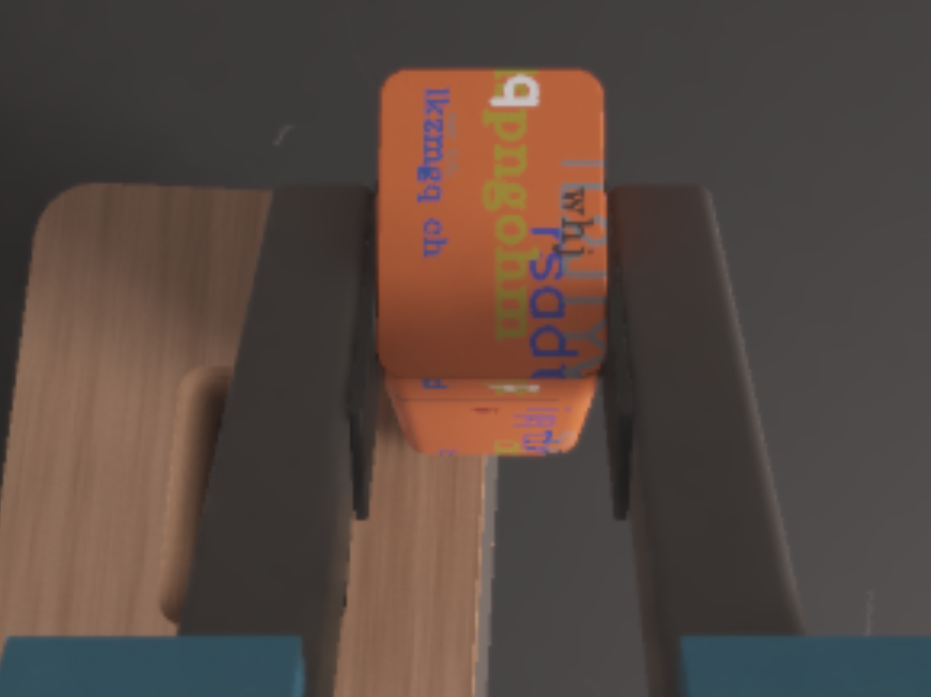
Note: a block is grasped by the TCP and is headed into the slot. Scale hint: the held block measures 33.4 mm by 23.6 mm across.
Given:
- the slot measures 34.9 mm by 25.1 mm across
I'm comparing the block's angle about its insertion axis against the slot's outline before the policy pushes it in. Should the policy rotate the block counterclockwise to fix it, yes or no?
No.
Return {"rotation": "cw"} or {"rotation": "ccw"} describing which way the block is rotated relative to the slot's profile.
{"rotation": "ccw"}
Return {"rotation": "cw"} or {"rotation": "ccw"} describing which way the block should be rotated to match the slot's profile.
{"rotation": "cw"}
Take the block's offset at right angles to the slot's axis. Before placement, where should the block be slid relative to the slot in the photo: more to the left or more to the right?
It should be slid more to the left.
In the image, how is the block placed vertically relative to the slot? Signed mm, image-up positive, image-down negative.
+22.2 mm
